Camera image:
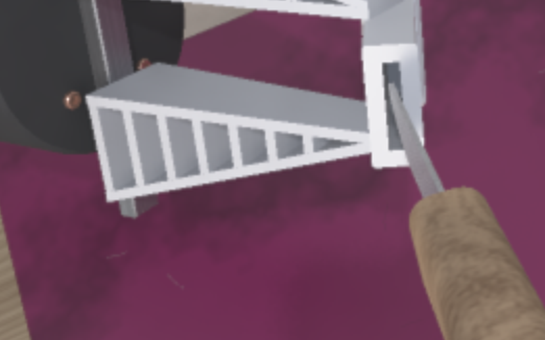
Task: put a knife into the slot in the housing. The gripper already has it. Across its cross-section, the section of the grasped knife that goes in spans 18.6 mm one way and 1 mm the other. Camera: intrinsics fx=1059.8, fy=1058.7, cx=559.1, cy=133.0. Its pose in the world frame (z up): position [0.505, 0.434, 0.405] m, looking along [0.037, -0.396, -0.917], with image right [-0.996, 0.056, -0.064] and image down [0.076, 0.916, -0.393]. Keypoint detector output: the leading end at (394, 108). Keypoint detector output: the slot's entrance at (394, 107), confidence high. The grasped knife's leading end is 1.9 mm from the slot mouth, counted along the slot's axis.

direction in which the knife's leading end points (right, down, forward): [-0.30, -0.39, 0.87]
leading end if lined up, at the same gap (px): (394, 110)
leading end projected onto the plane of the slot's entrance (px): (394, 105)
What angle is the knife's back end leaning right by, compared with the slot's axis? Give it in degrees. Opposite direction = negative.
+9
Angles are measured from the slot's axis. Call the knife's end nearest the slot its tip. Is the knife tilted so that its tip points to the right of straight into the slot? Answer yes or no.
no
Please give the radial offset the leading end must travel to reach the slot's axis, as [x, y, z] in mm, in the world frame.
[0.0, 0.2, -0.3]
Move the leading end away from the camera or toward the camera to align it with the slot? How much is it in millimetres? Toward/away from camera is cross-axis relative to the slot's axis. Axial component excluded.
away, 0.4 mm
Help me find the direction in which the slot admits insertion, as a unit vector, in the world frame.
[0.15, -0.73, -0.66]
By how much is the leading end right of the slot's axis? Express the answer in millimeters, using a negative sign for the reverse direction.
0.0
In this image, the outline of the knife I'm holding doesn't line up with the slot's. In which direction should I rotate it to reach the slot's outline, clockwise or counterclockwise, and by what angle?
Clockwise, 8°.
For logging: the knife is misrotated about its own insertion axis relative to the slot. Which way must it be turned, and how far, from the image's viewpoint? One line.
clockwise 8 degrees
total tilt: 9°
